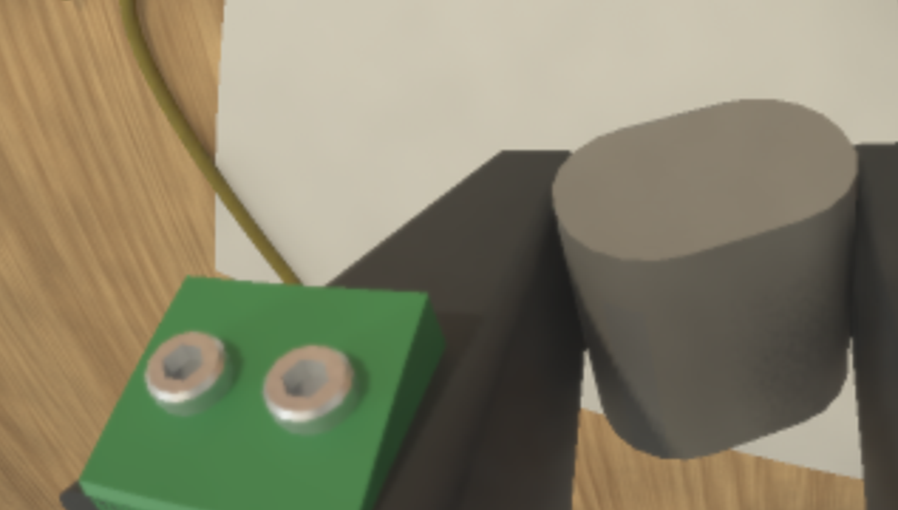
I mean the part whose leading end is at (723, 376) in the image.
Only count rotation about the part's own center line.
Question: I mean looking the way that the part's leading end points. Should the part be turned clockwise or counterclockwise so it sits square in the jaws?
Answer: Clockwise

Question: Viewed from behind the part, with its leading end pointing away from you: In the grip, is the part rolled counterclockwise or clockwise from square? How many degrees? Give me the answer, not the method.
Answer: Counterclockwise, 22°
